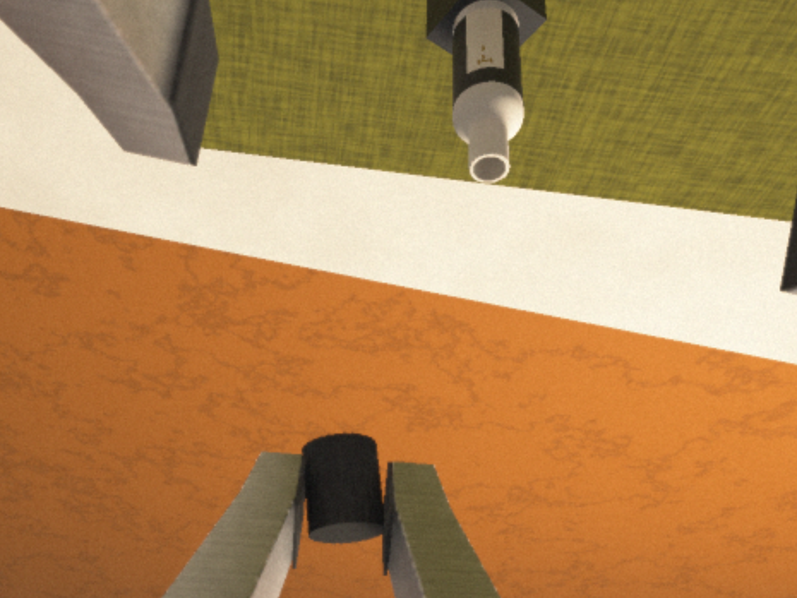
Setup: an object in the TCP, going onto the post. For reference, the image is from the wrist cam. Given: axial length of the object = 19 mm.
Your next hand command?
Swing the object's rear end 8° to the left and 7° nearer to the camera, pivoting on its leading end. Shift the object 34.4 mm to the right and 4.0 mm further from the camera. Then push it straight on.
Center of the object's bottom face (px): (339, 447)
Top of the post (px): (489, 168)
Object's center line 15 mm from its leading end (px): (345, 513)
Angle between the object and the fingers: 43°
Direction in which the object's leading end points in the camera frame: [-0.08, -0.91, 0.40]
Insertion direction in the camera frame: [0.08, -0.87, 0.49]
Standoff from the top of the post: 87.6 mm
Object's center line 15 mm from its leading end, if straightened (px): (334, 510)
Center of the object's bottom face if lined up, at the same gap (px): (497, 460)
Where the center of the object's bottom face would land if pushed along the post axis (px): (361, 158)
